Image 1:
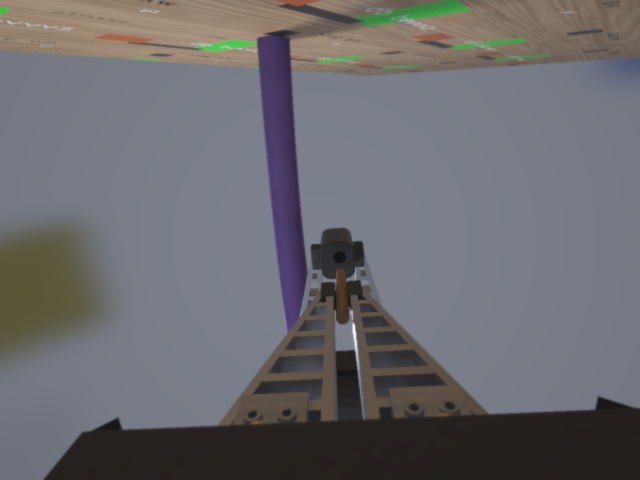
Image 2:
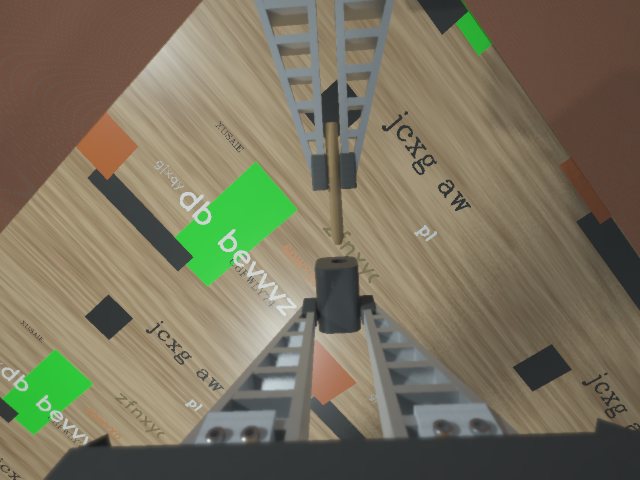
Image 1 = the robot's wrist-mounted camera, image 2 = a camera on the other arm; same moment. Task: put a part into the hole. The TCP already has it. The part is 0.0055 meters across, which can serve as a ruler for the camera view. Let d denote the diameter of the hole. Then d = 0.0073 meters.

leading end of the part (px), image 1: [340, 271]
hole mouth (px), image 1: [340, 257]
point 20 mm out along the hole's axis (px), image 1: [341, 270]
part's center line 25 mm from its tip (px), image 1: [341, 290]
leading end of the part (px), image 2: [338, 244]
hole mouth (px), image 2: [339, 260]
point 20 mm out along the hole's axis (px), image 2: [337, 218]
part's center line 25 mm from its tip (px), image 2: [334, 188]
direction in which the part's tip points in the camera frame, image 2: [0.07, 0.98, 0.17]
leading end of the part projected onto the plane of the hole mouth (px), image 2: [339, 263]
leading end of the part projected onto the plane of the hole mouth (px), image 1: [340, 265]
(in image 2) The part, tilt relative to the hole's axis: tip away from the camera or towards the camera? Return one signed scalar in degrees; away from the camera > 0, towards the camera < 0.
-0.8
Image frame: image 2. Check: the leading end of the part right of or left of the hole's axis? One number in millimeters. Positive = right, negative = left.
0
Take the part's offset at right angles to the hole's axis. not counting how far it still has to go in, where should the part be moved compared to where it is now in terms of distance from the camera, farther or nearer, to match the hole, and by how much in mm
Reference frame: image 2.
farther, 5 mm
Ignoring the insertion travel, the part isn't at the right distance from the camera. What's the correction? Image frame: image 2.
Move it farther from the camera.
